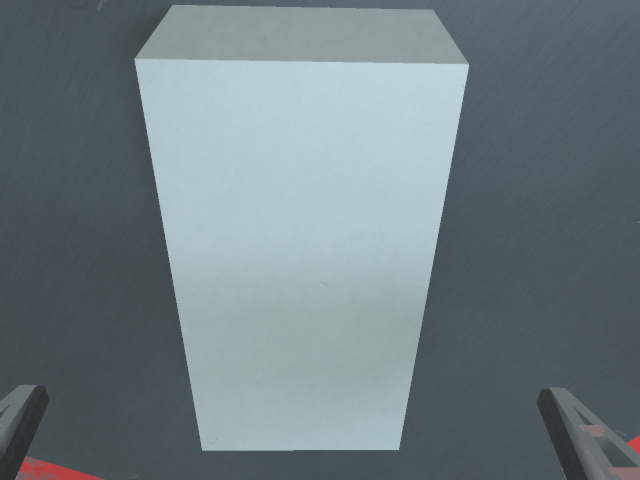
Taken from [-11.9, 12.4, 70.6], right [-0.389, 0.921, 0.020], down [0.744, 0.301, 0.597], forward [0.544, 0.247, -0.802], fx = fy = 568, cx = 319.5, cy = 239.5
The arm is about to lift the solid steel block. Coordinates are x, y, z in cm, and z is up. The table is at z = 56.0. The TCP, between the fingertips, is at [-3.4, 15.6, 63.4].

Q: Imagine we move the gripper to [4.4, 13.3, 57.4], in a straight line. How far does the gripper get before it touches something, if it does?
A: About 6.1 cm
